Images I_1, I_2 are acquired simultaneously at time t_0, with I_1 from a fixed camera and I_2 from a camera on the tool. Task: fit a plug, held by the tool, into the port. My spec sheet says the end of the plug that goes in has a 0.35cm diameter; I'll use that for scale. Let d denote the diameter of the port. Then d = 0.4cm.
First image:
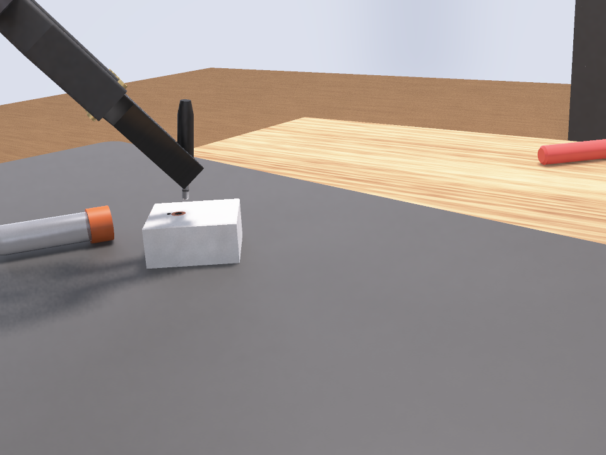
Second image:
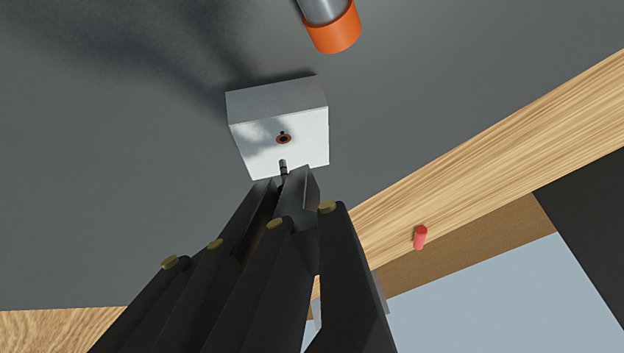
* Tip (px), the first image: (185, 198)
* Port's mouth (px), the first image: (178, 213)
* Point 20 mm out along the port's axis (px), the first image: (174, 175)
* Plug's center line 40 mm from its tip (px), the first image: (185, 120)
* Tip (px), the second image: (282, 160)
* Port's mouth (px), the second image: (283, 138)
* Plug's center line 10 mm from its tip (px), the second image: (285, 179)
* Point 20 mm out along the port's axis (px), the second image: (291, 174)
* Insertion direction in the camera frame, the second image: [-0.22, -0.83, 0.51]
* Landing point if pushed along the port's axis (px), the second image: (279, 146)
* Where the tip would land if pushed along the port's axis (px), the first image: (187, 214)
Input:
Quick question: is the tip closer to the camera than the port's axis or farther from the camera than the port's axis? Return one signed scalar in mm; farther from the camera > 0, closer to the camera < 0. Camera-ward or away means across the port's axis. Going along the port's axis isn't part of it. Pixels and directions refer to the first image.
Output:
-3.3
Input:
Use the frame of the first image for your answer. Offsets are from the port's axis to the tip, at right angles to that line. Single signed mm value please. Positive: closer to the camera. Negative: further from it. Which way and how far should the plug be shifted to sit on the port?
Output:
-3.3
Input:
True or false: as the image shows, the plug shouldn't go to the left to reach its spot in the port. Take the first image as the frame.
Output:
False
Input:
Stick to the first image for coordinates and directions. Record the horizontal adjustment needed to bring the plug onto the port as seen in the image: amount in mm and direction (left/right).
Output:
4.3 mm left
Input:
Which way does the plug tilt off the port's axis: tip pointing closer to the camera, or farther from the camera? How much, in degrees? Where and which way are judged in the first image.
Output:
Farther, 3 degrees
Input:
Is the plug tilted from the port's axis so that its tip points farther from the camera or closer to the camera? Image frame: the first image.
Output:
Farther
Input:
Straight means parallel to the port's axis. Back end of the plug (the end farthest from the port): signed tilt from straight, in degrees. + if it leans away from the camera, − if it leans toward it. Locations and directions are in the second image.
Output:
6°
